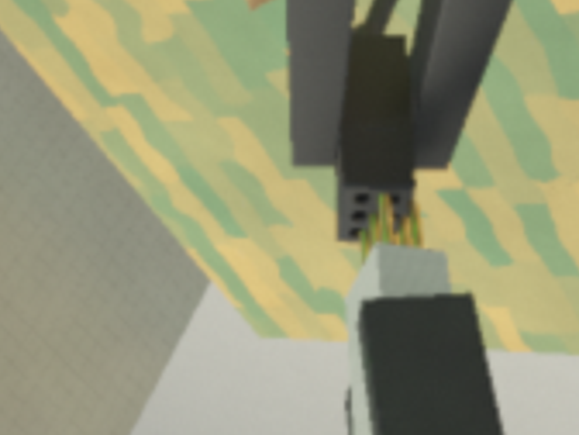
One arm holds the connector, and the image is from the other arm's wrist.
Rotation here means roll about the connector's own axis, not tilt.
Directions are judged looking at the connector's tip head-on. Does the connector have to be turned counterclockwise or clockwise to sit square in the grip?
Clockwise
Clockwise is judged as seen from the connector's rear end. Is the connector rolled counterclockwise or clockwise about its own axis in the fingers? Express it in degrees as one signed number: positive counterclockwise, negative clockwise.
-13
